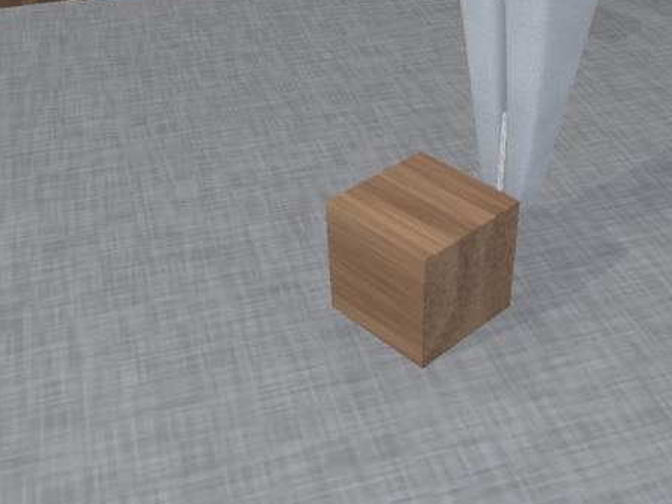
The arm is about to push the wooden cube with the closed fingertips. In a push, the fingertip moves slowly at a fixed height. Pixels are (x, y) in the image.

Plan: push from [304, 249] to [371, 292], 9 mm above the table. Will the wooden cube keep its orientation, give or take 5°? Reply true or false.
false
